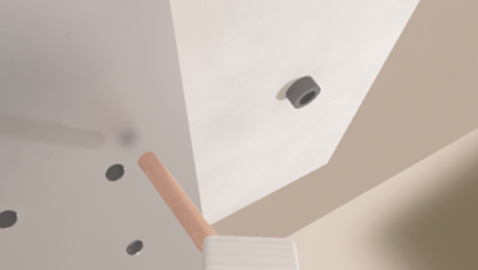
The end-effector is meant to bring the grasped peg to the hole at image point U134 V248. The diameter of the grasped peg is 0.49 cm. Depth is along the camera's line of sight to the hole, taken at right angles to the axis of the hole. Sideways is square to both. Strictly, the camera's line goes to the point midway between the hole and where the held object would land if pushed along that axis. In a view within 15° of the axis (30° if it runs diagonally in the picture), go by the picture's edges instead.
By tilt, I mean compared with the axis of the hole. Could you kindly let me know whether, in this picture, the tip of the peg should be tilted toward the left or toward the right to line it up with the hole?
The tip should be tilted toward the left.

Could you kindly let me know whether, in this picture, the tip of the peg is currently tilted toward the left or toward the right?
The tip is tilted toward the right.

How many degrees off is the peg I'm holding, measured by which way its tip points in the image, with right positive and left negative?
3°

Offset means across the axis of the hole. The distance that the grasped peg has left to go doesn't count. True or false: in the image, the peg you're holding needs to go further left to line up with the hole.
True

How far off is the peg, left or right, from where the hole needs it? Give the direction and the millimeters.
16.1 mm right

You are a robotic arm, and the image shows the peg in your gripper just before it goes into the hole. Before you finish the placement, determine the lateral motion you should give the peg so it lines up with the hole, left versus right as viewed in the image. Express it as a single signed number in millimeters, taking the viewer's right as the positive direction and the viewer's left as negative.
-16.1 mm

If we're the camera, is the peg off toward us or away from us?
toward us

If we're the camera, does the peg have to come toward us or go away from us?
away from us

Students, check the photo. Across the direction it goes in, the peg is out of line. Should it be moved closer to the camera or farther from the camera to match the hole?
Farther
